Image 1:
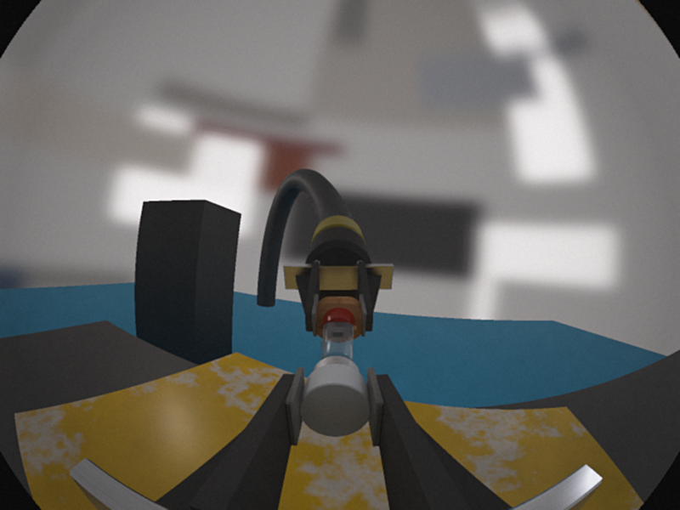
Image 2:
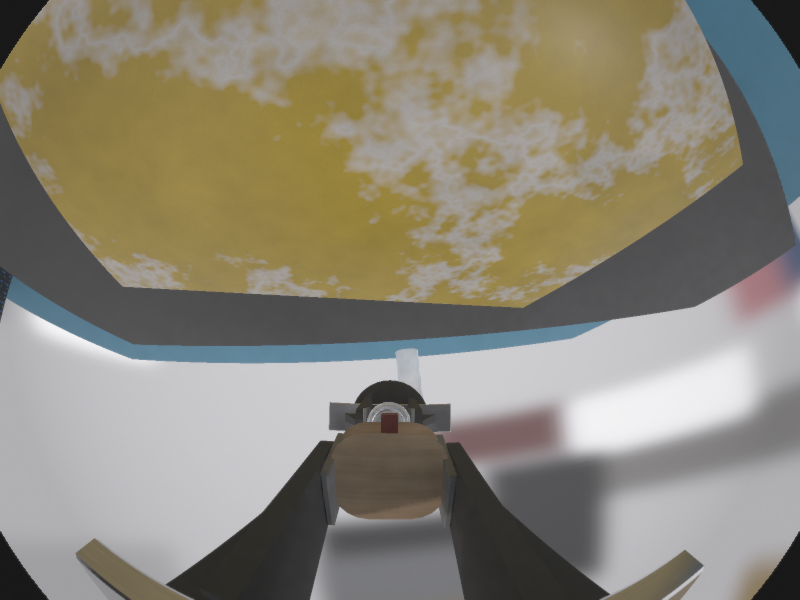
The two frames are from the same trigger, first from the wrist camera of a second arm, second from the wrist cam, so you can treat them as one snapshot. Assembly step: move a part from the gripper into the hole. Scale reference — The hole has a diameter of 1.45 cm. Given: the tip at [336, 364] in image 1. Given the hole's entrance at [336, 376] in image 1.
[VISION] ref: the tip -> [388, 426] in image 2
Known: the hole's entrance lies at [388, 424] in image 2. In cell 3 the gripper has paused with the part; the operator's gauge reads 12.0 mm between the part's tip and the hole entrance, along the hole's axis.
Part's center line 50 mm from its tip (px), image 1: [339, 316]
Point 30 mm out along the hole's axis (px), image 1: [337, 348]
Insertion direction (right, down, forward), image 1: [0.00, 0.00, -1.00]
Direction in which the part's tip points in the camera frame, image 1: [-0.02, 0.19, -0.98]
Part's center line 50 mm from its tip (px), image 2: [389, 476]
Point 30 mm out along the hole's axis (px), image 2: [387, 430]
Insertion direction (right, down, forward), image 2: [-0.03, 0.35, 0.94]
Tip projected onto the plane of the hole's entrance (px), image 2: [388, 424]
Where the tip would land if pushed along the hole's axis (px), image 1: [336, 377]
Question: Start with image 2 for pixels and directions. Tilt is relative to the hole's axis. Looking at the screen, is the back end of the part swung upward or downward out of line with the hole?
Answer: downward
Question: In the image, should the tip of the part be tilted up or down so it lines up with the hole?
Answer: down
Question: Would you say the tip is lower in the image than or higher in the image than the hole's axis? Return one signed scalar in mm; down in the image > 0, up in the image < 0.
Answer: -0.3
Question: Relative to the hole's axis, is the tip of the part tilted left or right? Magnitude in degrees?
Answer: Left, 1.0°
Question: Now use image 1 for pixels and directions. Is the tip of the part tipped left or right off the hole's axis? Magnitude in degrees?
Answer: Left, 0.7°
